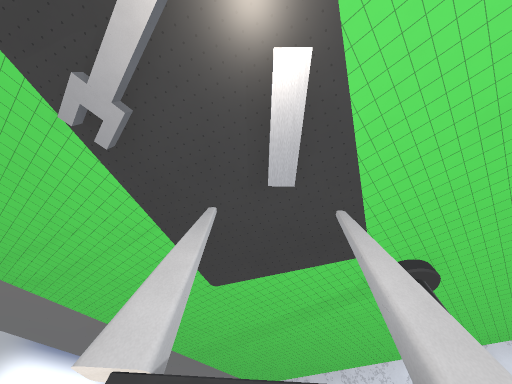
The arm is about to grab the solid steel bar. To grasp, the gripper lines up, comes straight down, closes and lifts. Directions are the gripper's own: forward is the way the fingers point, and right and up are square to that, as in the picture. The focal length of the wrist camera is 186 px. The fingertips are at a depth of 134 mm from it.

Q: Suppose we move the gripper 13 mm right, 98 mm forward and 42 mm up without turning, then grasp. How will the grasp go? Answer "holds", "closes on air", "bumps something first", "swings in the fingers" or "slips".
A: holds

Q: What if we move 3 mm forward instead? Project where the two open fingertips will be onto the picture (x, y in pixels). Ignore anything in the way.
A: (217, 207) and (334, 210)

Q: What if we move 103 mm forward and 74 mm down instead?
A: (238, 205) and (300, 207)
